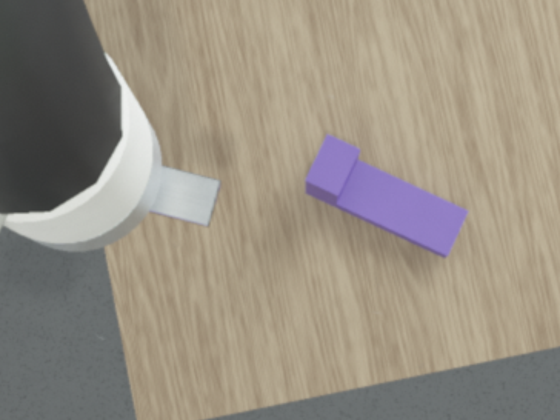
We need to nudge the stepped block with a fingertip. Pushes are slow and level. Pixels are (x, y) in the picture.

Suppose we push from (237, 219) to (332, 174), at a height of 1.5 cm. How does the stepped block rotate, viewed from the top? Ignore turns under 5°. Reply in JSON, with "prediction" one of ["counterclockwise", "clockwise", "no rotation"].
{"prediction": "clockwise"}
